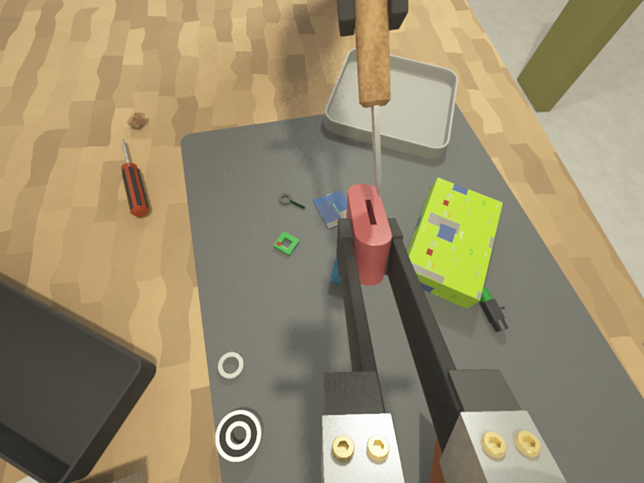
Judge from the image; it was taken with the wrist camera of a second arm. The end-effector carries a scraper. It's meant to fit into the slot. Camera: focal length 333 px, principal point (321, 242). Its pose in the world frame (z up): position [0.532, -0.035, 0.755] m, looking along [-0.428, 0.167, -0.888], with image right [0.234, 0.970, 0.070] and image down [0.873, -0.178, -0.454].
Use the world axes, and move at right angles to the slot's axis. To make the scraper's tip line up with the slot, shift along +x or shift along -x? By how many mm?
2.4 mm -x
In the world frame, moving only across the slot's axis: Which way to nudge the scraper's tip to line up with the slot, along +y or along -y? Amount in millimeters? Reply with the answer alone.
1.5 mm -y
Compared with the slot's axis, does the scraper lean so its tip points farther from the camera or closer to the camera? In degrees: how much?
19° closer
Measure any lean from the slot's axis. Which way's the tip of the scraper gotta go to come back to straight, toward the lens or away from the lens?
Away
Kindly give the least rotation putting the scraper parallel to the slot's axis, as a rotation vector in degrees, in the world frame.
[-1, 22, -1]
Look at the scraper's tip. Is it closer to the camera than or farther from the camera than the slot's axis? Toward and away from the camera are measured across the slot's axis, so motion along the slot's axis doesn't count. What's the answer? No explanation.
closer
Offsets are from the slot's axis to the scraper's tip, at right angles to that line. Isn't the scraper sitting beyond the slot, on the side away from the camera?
No
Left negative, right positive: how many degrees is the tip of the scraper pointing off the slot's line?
10°
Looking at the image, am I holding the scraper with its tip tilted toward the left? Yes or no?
No
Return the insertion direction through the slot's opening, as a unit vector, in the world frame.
[0.38, -0.04, -0.92]
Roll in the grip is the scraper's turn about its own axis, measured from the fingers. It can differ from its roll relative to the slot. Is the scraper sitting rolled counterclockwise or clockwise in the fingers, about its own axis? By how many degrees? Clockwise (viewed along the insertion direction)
0°
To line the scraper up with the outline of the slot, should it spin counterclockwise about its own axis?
yes
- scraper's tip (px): (378, 193)
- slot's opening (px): (370, 211)
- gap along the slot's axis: 11.8 mm
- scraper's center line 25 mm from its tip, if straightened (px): (385, 142)
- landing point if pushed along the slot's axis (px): (375, 214)
